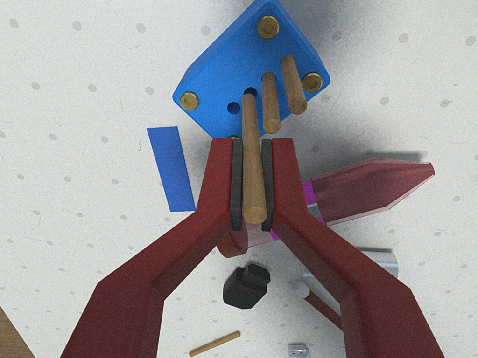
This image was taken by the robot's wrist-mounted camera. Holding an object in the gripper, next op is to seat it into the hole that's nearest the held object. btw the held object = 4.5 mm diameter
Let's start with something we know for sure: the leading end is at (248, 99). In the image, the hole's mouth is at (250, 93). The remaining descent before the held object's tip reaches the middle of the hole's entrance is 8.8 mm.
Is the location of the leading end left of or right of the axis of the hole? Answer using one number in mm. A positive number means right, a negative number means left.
-0.6

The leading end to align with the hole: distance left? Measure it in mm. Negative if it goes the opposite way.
-0.6

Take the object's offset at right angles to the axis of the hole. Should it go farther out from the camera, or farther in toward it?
Farther out from the camera, 1.5 mm.
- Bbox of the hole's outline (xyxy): [243, 87, 257, 100]
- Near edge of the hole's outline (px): (251, 87)
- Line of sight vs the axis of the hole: 21 deg
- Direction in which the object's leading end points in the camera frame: [0.00, -0.59, 0.80]
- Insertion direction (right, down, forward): [0.05, -0.58, 0.81]
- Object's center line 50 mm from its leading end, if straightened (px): (242, 194)
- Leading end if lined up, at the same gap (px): (250, 103)
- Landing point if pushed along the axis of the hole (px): (249, 89)
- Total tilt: 3 deg
